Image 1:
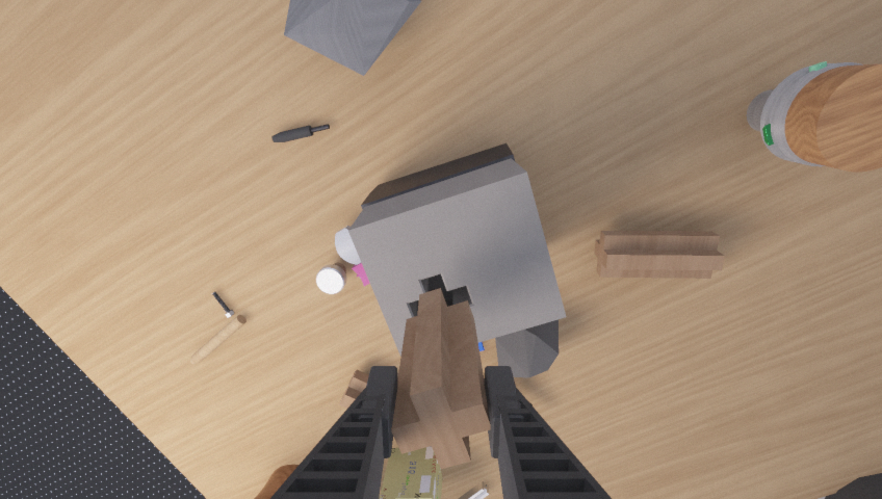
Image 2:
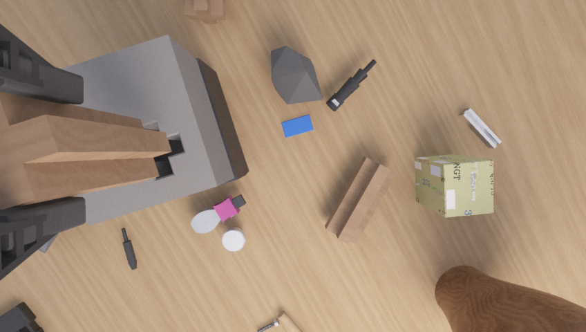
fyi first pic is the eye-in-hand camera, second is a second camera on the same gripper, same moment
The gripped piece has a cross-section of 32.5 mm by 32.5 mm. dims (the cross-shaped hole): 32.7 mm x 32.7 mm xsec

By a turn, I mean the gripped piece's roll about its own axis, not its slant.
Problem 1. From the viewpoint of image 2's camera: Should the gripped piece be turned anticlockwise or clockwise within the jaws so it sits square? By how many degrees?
Clockwise, 18.5°

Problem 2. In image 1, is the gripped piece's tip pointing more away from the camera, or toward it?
Away
